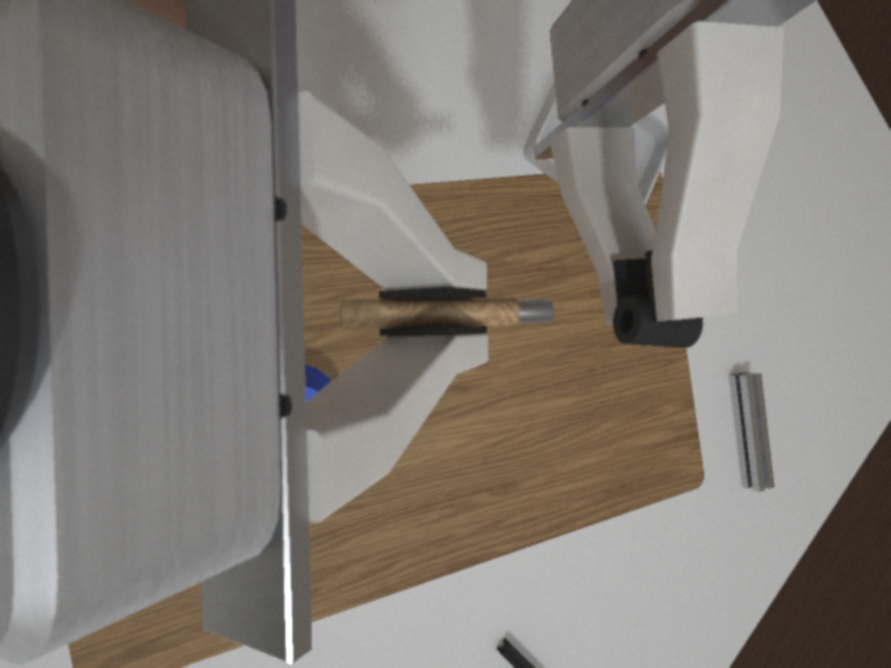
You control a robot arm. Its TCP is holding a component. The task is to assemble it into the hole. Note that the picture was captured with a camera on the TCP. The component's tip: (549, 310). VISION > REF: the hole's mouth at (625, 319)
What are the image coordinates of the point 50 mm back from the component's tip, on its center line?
(394, 313)

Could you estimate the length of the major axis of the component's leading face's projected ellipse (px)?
23 px

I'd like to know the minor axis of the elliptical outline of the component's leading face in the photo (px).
10 px

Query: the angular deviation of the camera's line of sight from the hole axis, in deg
57 degrees

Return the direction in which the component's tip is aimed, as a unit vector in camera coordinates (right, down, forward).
[0.96, -0.02, 0.26]

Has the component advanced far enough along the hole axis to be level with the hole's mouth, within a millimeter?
No

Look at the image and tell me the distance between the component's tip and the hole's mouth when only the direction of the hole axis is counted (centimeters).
2.64 cm

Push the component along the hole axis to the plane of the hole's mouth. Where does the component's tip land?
(621, 316)

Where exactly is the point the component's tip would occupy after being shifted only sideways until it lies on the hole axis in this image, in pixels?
(552, 314)

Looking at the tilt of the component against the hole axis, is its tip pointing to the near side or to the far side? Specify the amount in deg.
0 degrees

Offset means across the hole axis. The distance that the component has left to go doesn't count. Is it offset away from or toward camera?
Away

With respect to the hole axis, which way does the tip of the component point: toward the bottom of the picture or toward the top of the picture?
Up

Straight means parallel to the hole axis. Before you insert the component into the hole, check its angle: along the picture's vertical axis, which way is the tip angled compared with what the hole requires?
Up
